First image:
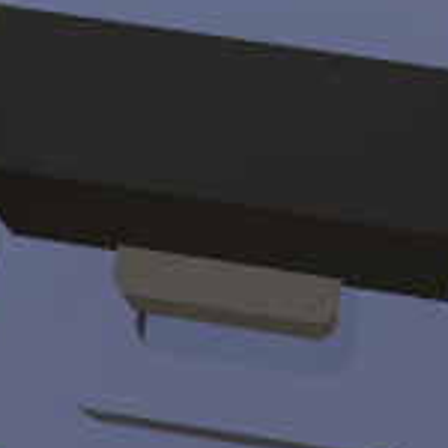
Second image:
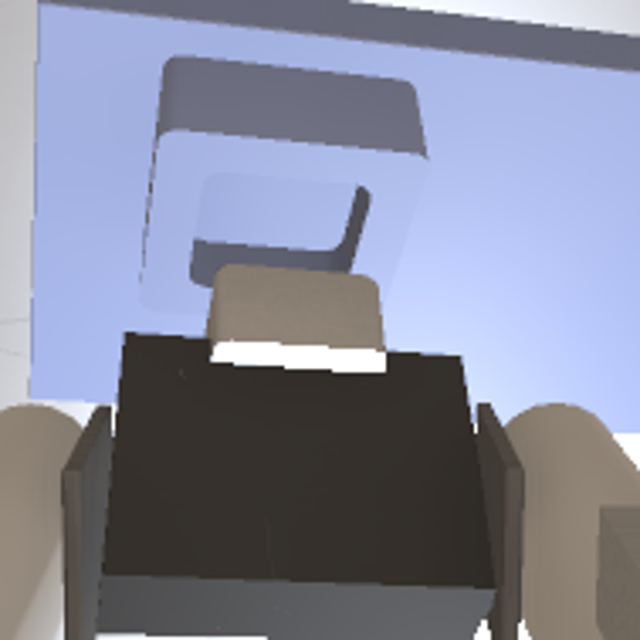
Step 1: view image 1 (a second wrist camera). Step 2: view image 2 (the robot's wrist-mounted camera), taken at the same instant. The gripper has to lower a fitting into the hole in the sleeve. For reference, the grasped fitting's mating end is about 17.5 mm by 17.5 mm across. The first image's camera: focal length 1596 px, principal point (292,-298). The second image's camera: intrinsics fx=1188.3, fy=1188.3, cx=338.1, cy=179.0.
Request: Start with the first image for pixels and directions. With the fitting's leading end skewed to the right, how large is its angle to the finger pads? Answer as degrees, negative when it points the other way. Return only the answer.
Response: 2

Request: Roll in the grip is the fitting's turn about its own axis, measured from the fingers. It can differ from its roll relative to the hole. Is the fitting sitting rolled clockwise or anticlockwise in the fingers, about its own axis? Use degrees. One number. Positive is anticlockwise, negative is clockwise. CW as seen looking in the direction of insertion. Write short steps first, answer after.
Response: Across its leading end, its midline runs from (148,203) to (342,233)
Square in the fingers, that would run from (146,219) to (343,216)
So it's rolled about 9° clockwise
Answer: -9

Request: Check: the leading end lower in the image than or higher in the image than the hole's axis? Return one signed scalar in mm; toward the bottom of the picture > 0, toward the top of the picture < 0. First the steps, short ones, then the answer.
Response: Leading end at (245,218), hole at (256,251)
Gap along the axis ≈ 12.0 mm
Pushed straight in, it lands at (249,244)
Its miss has a component of 6.1 px toward the top of the picture
Scale that way ≈ 11.47 px/mm
Offset = 6.1 / 11.47 = 0.5 mm
Answer: -0.5

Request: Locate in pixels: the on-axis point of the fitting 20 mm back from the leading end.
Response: (236,165)

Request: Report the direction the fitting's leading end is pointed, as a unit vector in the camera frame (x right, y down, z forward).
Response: [0.01, 0.48, 0.88]

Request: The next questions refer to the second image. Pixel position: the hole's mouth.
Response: (277,237)

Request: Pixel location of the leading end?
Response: (286,320)

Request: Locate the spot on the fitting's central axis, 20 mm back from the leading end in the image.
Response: (292,477)

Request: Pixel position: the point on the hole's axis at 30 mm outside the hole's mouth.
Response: (285,457)

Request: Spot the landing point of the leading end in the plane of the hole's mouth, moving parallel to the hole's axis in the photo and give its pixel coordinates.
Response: (283,240)
